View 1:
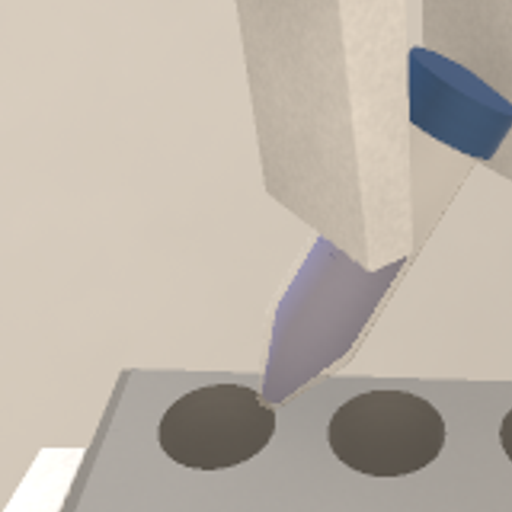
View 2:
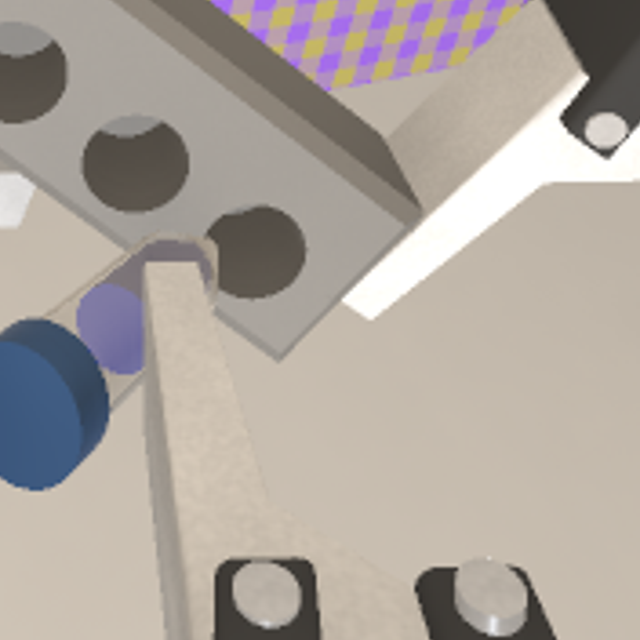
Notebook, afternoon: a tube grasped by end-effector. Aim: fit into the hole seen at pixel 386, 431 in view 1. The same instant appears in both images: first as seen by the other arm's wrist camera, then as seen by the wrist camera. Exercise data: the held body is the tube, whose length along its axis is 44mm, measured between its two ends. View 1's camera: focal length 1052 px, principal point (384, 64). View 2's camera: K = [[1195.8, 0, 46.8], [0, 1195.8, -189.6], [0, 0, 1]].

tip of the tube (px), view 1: (267, 401)
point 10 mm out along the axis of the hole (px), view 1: (385, 360)
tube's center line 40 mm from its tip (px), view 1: (447, 110)
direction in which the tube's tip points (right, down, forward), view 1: [-0.50, 0.84, 0.21]
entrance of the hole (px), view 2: (135, 164)
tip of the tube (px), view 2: (207, 249)
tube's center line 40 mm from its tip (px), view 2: (39, 396)
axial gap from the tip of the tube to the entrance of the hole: 0.9 mm
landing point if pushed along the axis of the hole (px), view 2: (206, 244)
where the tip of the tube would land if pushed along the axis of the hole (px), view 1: (267, 407)
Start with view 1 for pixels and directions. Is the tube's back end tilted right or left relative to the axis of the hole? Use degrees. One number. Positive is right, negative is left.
31
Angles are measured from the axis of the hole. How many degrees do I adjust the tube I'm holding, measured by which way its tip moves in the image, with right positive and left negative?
31°
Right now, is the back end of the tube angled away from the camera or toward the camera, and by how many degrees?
Away from the camera, 8 degrees
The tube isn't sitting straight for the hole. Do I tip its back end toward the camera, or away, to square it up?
Toward
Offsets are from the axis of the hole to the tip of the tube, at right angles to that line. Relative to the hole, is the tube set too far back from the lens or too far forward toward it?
Too far back from the lens, 4.8 mm.
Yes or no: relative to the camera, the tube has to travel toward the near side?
Yes
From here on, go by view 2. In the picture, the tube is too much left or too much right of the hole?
Too much right
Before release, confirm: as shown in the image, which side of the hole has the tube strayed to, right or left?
Right
